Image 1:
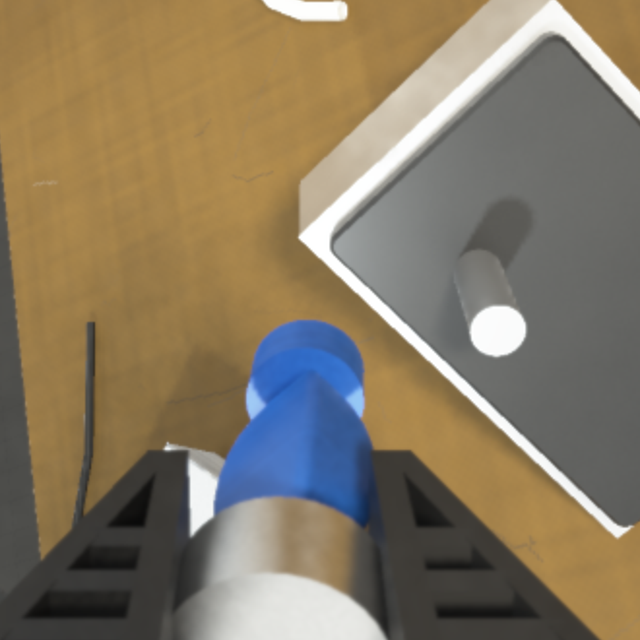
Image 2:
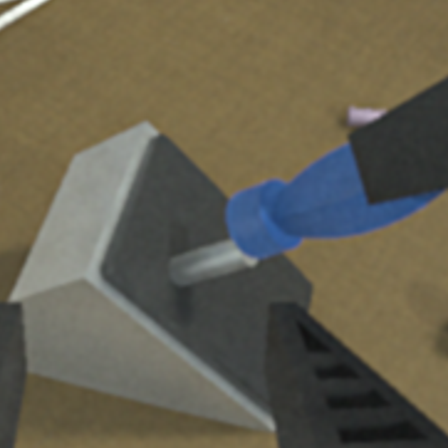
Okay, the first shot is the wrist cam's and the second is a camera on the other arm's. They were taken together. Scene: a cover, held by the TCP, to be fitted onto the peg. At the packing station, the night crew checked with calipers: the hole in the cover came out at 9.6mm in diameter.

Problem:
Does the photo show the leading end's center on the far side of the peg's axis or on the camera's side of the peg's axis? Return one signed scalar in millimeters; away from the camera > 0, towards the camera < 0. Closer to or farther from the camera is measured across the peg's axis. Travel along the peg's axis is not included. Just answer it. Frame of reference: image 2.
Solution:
-30.7
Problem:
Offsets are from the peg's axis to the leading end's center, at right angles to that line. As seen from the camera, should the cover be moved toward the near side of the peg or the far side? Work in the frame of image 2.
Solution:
far
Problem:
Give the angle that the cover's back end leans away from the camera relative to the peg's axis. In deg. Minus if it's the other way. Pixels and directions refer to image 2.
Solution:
-2.8
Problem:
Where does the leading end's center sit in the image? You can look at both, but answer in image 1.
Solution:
(308, 369)
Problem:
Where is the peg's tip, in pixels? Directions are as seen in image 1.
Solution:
(498, 330)
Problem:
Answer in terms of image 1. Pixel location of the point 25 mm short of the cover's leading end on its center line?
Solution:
(298, 455)
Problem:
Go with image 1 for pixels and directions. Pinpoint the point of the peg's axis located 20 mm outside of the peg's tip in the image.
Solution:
(517, 386)
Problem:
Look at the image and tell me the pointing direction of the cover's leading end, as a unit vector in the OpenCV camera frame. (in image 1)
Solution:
[0.08, -0.38, 0.92]
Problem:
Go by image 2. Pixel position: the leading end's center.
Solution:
(249, 225)
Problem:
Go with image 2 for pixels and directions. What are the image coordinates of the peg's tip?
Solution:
(248, 249)
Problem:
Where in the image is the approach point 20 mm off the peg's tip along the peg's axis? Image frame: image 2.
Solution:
(308, 231)
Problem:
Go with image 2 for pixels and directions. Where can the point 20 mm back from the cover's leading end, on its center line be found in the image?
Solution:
(319, 200)
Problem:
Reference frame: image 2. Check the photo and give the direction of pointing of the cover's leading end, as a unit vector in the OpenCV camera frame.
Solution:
[-0.67, 0.27, 0.69]
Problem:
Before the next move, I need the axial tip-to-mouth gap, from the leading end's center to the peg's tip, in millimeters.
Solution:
24.0
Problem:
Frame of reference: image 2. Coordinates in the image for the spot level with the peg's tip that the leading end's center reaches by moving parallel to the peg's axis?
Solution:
(173, 250)
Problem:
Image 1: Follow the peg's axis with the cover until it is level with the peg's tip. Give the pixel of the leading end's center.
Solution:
(308, 305)
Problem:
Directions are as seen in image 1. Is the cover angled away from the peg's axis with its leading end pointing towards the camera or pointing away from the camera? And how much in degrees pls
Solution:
1.0 degrees away
